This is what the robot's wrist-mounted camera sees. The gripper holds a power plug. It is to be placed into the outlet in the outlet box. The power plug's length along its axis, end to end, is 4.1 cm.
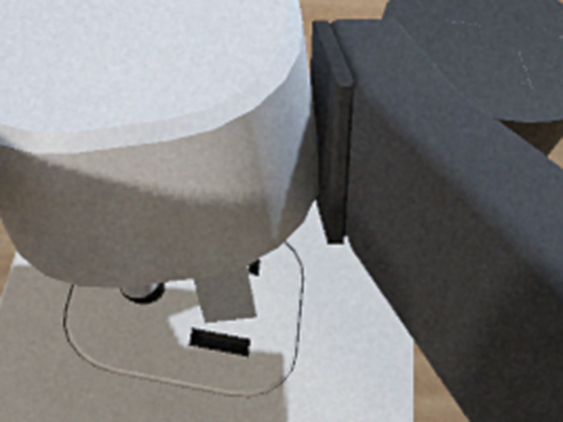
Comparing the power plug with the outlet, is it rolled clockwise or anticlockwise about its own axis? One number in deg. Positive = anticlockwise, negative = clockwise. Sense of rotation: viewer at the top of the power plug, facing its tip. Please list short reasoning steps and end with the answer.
Across its tip, its midline runs from (121, 286) to (252, 270)
Matched to the outlet, that would run from (122, 276) to (252, 280)
So it's rolled about 10° anticlockwise
=> 10
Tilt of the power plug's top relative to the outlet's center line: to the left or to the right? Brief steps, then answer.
Tip at (186, 278)
30 mm back along its center line: (142, 107)
If it were straight, that would be at (212, 101)
The difference has a component of 68.4 px to the left
At about 9.3 px/mm, that's 68.4 / 9.3 = 7.4 mm
Its top leans asin(7.4 / 30) = 14° that way, so its tip points to the right
=> Left
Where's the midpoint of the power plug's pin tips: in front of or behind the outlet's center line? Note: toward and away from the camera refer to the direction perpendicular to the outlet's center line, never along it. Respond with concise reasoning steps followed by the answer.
Tip at (186, 278), outlet at (186, 293)
Gap along the axis ≈ 7.4 mm
Pushed straight in, it lands at (180, 315)
Its miss has a component of 22.6 px toward the viewer
Scale that way ≈ 6.37 px/mm
Offset = 22.6 / 6.37 = 3.5 mm
=> In front
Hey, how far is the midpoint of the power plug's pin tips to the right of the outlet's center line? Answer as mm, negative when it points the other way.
-0.3
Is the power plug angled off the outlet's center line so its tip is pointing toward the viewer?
No
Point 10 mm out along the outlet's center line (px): (194, 243)
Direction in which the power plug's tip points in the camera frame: [0.18, 0.76, 0.62]
